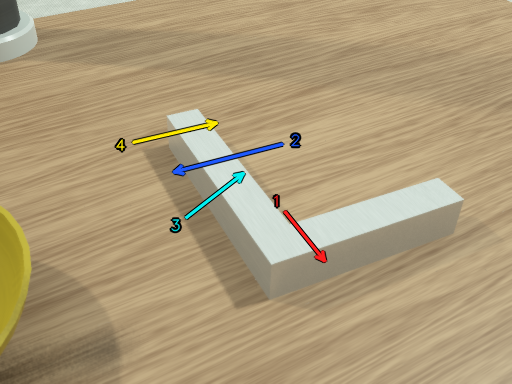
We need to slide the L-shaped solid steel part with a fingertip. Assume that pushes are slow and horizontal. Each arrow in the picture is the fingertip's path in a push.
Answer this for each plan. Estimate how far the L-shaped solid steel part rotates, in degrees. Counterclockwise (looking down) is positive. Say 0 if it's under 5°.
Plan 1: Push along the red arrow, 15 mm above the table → 0
